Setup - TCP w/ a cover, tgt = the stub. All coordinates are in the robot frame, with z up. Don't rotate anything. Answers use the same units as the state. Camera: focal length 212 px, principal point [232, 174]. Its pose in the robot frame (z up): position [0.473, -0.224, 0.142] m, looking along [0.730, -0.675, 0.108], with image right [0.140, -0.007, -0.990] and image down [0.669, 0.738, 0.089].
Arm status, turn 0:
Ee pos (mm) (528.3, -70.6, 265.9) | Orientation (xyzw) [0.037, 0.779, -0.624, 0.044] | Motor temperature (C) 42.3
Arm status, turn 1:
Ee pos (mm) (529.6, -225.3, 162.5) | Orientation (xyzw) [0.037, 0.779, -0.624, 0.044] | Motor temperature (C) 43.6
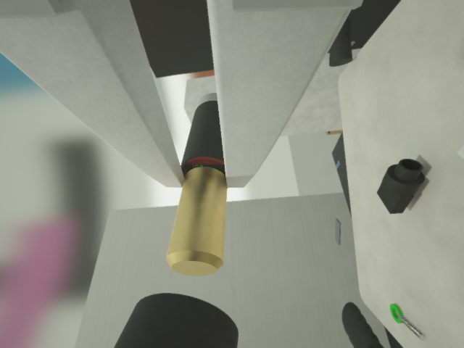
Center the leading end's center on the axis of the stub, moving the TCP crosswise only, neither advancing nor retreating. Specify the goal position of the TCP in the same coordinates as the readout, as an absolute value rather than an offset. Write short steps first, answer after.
Now at (529.6, -225.3, 162.5)
Move by (0.0, 0.0, -0.1)
x: 529.6 + 0.0 = 529.6
y: -225.3 + 0.0 = -225.3
z: 162.5 - 0.1 = 162.4
Answer: (529.6, -225.3, 162.4)
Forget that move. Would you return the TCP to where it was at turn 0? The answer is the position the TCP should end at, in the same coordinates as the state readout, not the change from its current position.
(528.3, -70.6, 265.9)
